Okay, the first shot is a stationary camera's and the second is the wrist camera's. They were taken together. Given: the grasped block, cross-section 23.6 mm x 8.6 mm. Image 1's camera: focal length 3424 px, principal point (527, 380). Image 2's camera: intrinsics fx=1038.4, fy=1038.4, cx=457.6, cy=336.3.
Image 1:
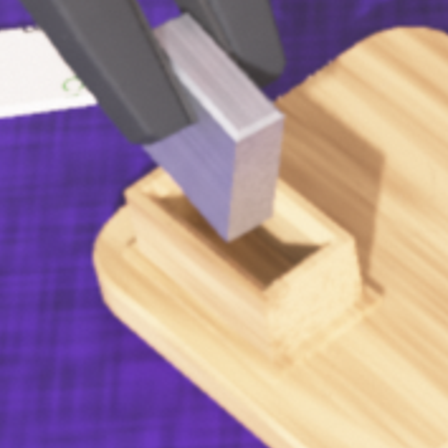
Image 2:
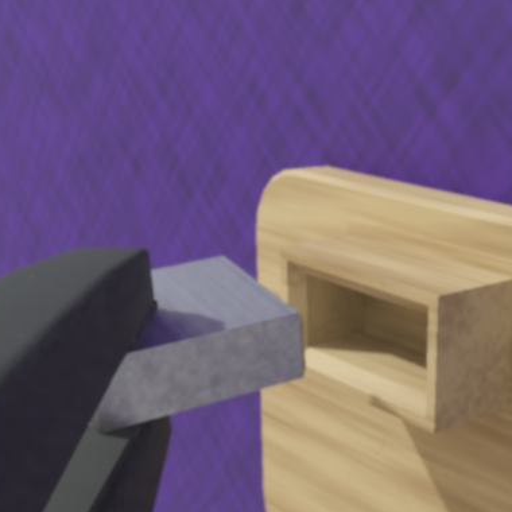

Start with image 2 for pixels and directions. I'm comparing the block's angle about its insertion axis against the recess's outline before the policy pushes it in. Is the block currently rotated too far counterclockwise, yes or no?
No.
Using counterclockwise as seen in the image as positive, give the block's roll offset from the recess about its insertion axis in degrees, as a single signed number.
-4
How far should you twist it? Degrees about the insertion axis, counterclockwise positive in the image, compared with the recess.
+4
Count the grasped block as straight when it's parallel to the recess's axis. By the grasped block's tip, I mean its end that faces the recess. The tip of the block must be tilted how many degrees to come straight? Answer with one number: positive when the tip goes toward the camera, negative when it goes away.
-12°
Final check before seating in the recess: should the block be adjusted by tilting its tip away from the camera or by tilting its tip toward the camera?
It should be adjusted by tilting its tip 12° away from the camera.
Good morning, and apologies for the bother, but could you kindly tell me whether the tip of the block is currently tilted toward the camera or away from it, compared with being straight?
Toward
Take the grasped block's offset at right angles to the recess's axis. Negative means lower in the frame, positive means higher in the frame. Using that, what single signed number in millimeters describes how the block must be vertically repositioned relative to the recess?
-5 mm
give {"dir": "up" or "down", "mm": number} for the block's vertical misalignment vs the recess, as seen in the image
{"dir": "up", "mm": 5}
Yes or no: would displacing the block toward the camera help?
No
